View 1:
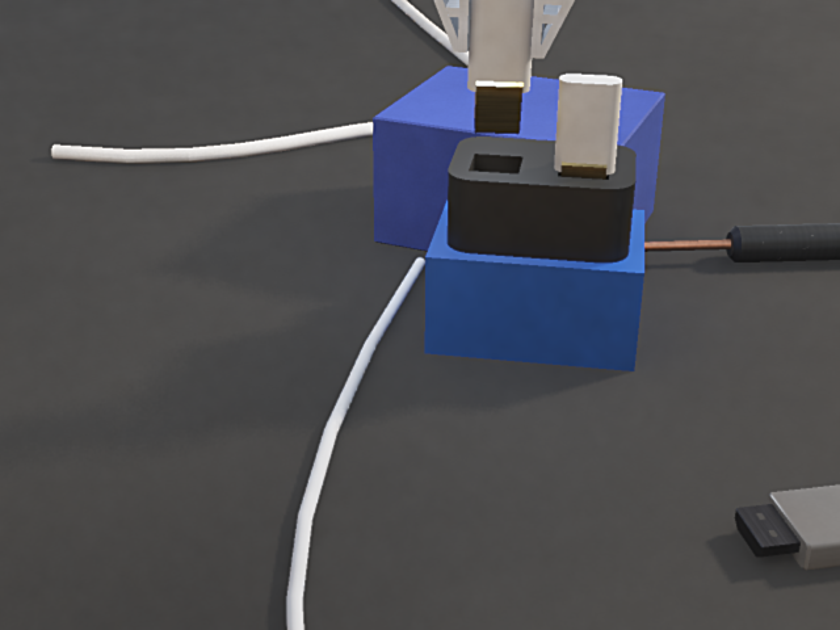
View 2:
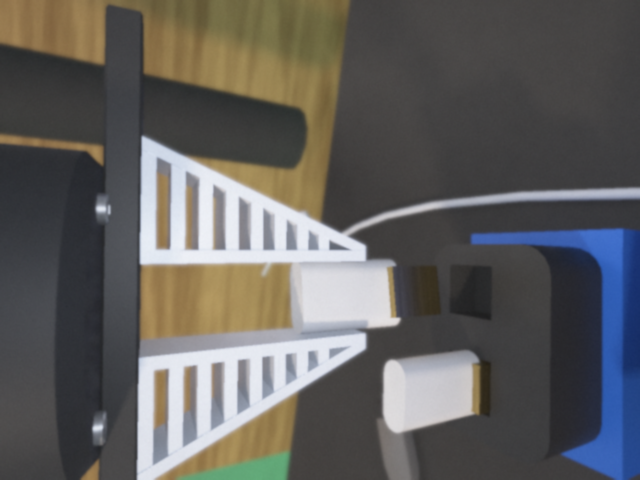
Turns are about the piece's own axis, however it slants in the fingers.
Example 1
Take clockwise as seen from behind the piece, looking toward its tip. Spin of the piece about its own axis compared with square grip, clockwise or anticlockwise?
Anticlockwise
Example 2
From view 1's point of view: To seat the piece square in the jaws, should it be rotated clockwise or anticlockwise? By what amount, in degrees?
8° clockwise
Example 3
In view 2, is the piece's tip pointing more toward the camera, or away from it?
Away
